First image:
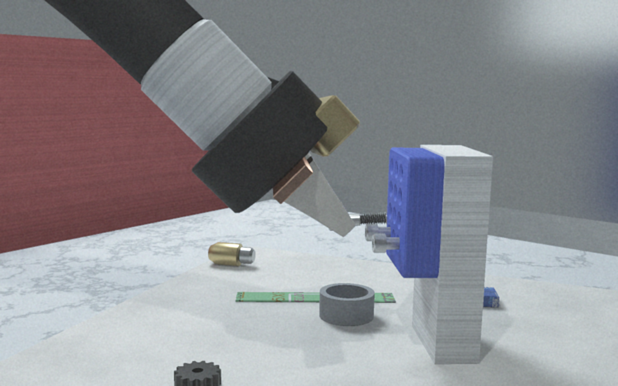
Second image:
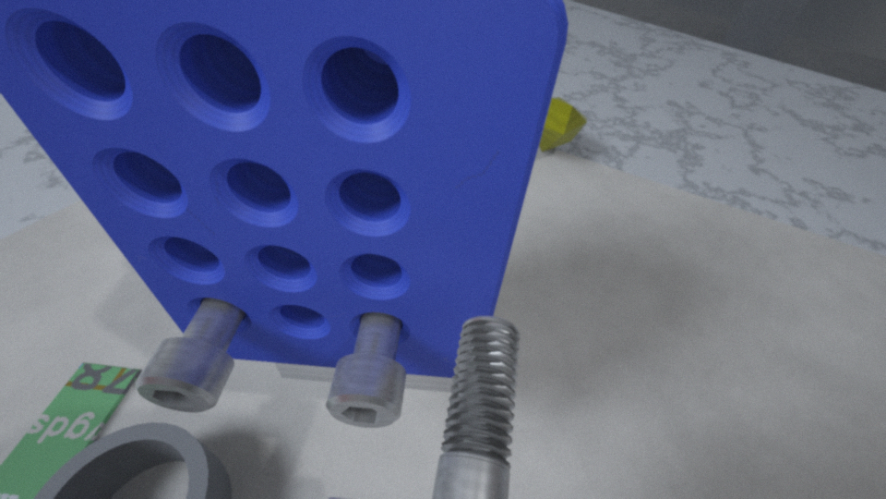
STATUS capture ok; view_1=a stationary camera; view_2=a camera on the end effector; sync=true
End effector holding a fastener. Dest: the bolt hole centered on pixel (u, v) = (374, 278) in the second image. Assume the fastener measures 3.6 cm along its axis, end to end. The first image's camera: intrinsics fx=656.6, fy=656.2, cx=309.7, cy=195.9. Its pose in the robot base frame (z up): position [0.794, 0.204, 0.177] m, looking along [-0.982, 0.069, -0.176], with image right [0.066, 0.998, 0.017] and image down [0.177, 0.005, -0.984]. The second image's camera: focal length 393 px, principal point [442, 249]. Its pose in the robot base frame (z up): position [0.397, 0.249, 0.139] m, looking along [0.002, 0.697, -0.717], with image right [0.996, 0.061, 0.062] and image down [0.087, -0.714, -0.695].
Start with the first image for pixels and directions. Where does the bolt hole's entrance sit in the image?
[398, 220]
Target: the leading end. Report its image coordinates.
[386, 218]
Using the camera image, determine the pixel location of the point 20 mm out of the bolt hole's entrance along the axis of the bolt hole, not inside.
[368, 220]
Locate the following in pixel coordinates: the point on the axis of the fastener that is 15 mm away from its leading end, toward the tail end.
[362, 219]
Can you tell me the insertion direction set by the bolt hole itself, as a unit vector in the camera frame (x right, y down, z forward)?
[1.00, 0.01, 0.07]
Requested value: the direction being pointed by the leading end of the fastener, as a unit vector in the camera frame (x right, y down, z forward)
[1.00, -0.05, -0.06]
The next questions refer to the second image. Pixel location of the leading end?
[490, 330]
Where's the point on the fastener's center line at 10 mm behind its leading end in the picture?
[481, 404]
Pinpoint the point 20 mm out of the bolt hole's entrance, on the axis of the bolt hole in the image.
[346, 397]
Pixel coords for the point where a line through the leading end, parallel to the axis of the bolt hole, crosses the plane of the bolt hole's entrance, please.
[489, 267]
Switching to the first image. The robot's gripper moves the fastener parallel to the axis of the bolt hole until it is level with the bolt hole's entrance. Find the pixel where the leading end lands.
[405, 218]
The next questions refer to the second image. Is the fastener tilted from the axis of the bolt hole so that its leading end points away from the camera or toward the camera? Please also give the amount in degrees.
Toward, 5°
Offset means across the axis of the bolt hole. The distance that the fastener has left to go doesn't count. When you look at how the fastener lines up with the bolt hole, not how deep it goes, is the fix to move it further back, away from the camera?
Yes
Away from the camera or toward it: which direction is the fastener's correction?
Away from the camera.
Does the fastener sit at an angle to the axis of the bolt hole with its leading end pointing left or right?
Right
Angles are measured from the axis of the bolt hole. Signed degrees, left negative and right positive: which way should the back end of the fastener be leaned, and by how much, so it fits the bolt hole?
+7°
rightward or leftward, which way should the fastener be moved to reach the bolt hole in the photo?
leftward
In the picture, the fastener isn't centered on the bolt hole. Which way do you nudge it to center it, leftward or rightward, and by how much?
Leftward, 17.9 mm
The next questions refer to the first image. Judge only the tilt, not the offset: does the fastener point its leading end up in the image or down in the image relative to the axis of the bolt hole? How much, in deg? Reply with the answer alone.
Up, 3°
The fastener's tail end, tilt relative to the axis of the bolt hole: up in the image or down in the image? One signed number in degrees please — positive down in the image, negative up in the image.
3
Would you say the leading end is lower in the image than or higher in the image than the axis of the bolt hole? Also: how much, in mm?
Higher, 1.2 mm
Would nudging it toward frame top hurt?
Yes
